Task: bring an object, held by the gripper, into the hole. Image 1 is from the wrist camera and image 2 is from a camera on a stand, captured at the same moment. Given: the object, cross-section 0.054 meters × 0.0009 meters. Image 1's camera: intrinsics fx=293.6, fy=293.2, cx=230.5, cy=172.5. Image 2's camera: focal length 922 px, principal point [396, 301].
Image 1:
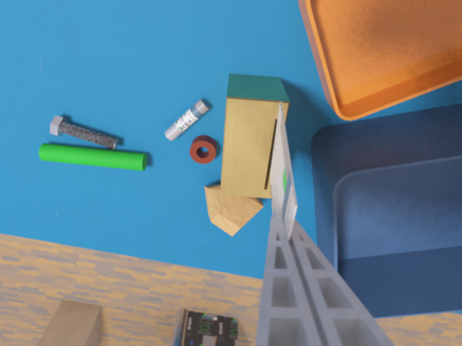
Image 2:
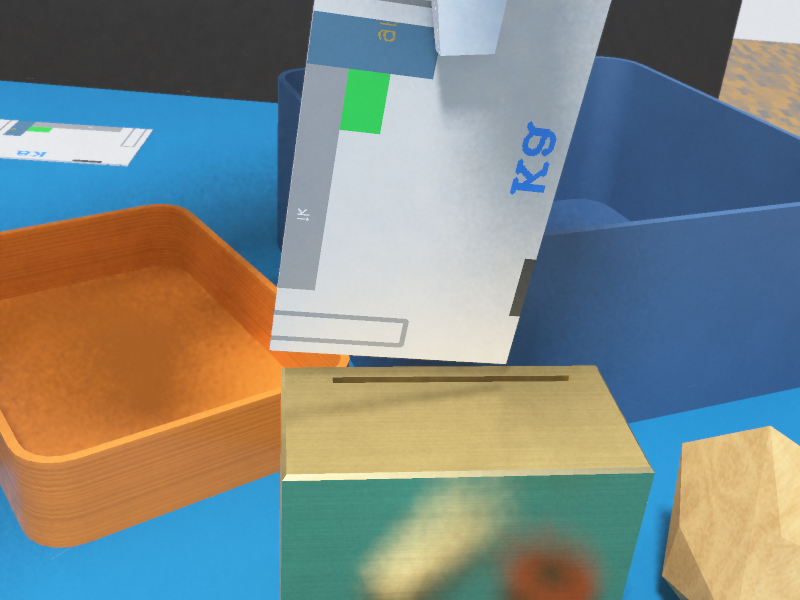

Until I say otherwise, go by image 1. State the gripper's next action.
Tilt the object's tail end 4 degrees to the right and 5 degrees toward the viewer, pivoting on its leading end. Turn it 3 degrees clockwise, as seen from its tail end. Move the object 4.8 mm to the left and 14.1 mm away from the viewer. Then push it straight in.

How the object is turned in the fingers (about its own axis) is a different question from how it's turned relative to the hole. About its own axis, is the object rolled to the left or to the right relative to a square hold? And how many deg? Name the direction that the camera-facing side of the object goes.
left, 1 degree
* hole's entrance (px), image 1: [270, 156]
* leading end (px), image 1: [275, 141]
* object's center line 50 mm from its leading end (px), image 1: [280, 194]
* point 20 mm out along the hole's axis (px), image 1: [273, 172]
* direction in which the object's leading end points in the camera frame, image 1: [0.07, -0.62, 0.78]
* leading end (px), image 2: [390, 356]
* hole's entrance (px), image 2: [453, 379]
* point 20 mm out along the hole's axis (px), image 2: [462, 303]
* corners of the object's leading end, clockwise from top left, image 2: [275, 348], [499, 362], [499, 364], [275, 351]
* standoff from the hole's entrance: 6.2 mm
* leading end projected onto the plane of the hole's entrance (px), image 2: [388, 379]
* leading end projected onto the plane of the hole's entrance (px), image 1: [274, 137]

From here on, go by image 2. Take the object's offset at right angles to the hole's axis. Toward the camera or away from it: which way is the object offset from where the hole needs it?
Toward
